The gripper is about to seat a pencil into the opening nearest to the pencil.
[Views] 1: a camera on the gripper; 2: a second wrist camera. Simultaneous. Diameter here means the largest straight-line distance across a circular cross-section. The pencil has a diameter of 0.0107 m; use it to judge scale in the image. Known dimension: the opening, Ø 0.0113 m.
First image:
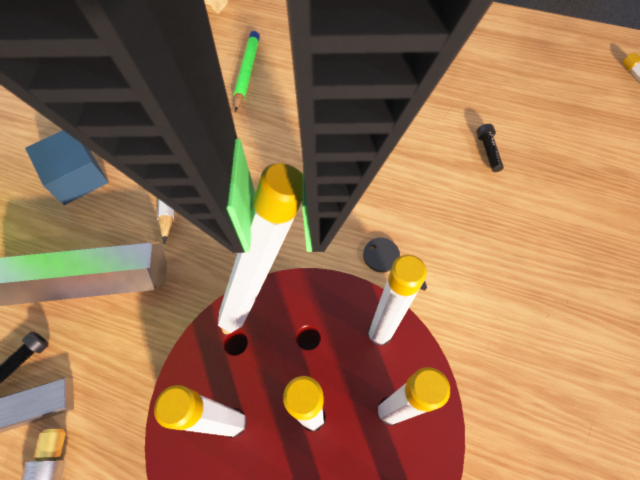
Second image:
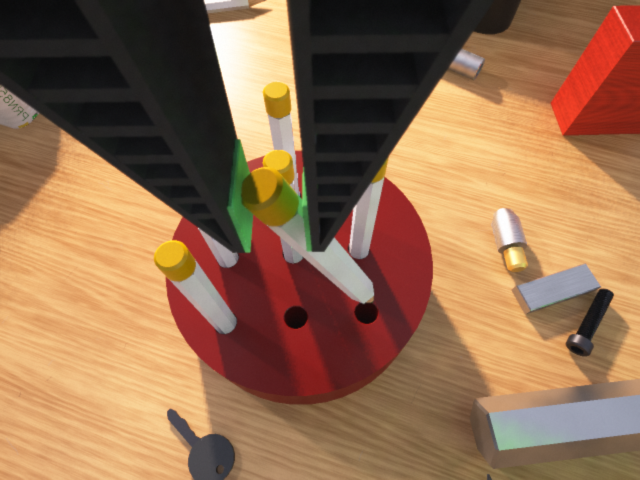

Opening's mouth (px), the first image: (235, 342)
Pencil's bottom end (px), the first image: (224, 333)
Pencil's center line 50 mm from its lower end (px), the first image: (243, 287)
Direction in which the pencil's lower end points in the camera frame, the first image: [-0.31, 0.50, 0.81]
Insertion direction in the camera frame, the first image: [0.01, 0.46, 0.89]
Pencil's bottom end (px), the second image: (372, 301)
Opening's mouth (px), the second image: (366, 312)
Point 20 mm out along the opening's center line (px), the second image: (370, 299)
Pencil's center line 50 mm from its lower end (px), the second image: (339, 267)
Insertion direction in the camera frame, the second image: [0.01, 0.46, 0.89]
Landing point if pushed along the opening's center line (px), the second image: (368, 312)
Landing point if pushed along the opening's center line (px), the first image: (233, 342)

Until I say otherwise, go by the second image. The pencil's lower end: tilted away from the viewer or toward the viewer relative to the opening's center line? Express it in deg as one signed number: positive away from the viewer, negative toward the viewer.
10

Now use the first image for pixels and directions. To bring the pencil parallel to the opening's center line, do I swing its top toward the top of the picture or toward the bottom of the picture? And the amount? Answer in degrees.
Down, 4°

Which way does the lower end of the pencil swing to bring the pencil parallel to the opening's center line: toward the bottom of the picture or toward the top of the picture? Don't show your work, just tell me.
Up
